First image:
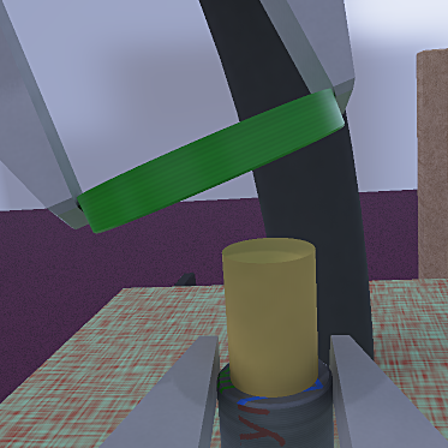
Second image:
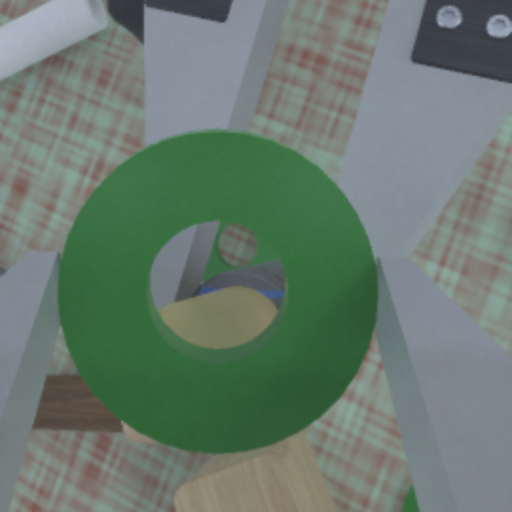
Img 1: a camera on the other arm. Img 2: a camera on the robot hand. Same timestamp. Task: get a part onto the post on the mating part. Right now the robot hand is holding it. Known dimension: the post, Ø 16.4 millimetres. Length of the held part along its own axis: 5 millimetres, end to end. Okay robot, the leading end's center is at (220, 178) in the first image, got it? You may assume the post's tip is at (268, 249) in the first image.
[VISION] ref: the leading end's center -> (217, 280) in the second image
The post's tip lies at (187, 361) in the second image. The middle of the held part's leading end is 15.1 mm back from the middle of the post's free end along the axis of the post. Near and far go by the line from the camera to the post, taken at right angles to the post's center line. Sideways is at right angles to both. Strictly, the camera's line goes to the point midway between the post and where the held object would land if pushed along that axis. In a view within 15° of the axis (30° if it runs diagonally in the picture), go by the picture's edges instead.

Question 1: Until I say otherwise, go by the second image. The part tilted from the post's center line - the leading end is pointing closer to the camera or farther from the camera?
farther
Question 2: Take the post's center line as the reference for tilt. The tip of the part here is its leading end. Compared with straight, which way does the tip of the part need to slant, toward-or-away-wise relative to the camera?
Toward the camera
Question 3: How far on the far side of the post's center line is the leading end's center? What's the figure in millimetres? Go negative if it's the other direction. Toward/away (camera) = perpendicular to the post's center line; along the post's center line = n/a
-14
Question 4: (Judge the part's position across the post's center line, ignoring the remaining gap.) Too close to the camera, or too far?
Too close.
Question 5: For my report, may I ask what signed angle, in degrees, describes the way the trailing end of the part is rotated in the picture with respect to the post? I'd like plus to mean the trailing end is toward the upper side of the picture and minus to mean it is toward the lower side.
-15°
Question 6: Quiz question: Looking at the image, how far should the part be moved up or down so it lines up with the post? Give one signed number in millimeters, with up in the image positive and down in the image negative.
-8 mm
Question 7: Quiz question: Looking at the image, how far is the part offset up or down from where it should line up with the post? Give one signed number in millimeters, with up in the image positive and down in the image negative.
+8 mm
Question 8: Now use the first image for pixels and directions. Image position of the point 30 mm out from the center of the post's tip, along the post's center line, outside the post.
(260, 72)
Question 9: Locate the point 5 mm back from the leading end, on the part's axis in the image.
(206, 145)
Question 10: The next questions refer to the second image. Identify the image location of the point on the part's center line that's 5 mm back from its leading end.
(217, 291)
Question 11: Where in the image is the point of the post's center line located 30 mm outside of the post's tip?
(89, 408)
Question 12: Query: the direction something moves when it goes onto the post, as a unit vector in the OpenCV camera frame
[0.34, 0.17, 0.93]
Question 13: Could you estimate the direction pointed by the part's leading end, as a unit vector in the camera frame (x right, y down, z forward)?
[0.01, 0.02, 1.00]
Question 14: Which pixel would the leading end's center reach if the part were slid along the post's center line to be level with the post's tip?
(252, 271)
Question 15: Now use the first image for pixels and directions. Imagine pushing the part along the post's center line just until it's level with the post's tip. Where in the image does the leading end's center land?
(227, 277)
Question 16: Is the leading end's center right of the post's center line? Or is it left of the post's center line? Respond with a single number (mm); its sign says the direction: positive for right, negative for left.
-7
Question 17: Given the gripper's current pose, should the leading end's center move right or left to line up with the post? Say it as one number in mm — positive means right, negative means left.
7
